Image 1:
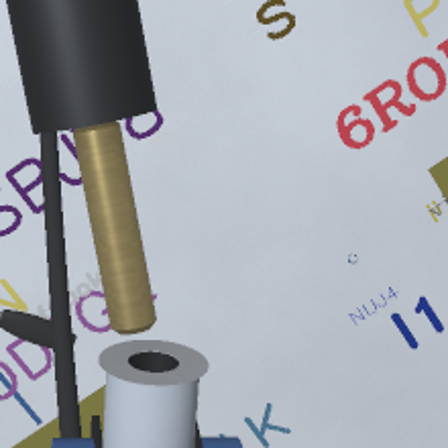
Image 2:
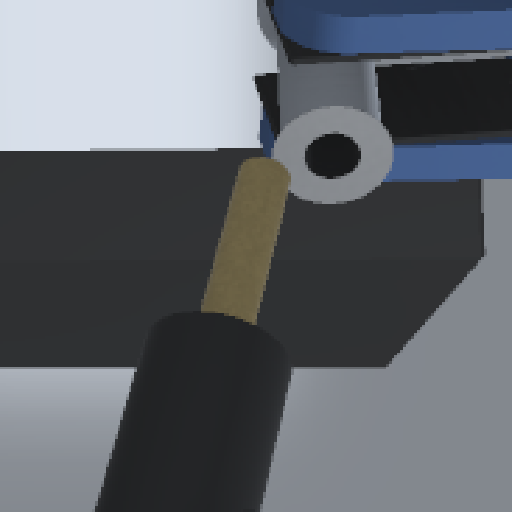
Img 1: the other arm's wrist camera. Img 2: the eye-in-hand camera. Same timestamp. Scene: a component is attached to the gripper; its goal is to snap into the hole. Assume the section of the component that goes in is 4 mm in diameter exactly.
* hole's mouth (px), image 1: (153, 362)
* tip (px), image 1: (134, 330)
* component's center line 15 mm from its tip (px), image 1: (101, 156)
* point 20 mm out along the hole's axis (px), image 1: (167, 122)
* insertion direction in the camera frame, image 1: [-0.04, 0.94, 0.35]
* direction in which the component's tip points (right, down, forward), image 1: [0.19, 0.97, 0.18]
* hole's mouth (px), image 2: (332, 156)
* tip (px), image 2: (266, 169)
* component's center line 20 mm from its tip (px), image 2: (211, 381)
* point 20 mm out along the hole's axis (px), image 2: (345, 331)
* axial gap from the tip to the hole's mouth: 0.8 mm
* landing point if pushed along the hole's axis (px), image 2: (266, 163)
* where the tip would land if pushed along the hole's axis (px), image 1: (134, 338)

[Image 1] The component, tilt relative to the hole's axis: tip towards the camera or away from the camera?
towards

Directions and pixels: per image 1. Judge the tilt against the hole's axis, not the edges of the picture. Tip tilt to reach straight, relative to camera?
9° away from the camera.

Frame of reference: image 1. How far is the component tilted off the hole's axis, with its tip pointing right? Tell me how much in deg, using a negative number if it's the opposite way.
14

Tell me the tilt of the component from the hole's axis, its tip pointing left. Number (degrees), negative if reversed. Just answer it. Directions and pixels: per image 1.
-14

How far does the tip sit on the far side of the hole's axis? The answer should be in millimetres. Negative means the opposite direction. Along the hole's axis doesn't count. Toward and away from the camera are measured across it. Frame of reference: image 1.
4.7

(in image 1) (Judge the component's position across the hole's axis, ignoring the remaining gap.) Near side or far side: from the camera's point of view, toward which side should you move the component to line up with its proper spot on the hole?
Near side

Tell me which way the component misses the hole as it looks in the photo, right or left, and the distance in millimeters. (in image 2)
Left, 5.0 millimeters

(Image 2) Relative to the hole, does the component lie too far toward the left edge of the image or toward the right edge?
It lies too far toward the left edge.
